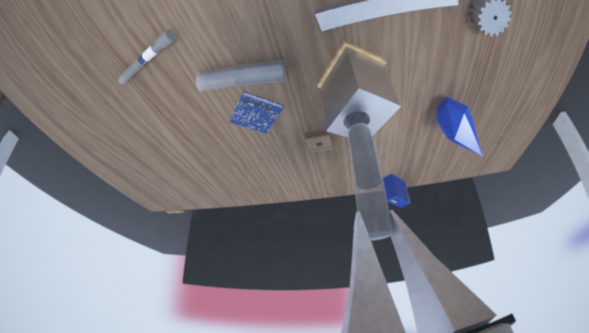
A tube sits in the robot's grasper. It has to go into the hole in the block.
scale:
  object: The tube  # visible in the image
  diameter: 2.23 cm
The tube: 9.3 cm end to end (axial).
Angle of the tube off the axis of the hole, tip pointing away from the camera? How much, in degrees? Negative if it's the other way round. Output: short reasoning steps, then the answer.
If it were straight, the tube would be seen about 51° from end-on
It's seen about 51° from end-on
Its tail end leans 51 - 51 = 0°
Answer: 0
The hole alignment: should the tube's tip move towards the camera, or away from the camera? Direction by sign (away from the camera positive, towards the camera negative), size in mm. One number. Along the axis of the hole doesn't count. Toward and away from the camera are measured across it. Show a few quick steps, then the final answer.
Tip at x=359, y=130, hole at x=356, y=121
Gap along the axis ≈ 11.7 mm
Pushed straight in, it lands at x=356, y=120
Its miss has a component of 0.0 px towards the camera
Scale that way ≈ 0.74 px/mm
Offset = 0.0 / 0.74 = 0.0 mm
Answer: 0.0
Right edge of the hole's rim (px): x=370, y=118
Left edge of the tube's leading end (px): x=347, y=133
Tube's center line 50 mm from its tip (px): x=368, y=181
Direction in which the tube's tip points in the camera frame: [0.00, -0.84, 0.54]
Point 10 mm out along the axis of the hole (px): x=358, y=129
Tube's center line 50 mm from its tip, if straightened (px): x=368, y=181
